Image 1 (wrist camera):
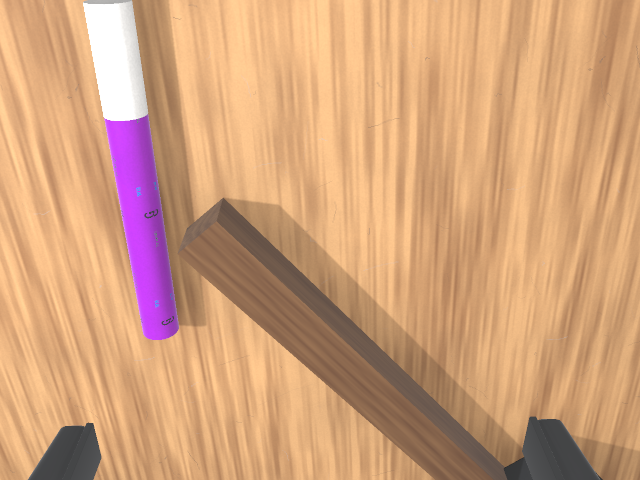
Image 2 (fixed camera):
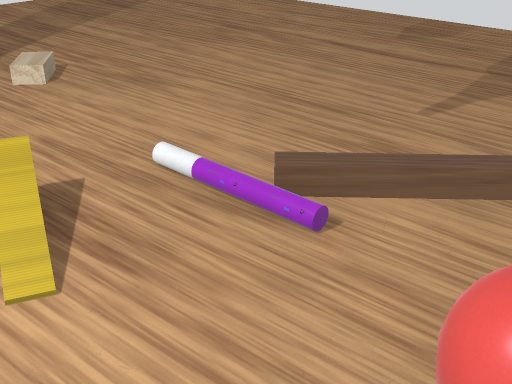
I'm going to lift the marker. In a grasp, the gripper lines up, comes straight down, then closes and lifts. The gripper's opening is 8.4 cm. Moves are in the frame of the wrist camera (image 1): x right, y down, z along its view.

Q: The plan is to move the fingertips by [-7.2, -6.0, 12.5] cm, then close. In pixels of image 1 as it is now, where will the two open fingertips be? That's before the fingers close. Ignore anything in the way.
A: [30, 186] and [240, 184]

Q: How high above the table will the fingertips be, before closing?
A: 0.7 cm

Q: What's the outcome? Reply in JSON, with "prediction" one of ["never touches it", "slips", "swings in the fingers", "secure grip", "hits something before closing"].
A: {"prediction": "secure grip"}
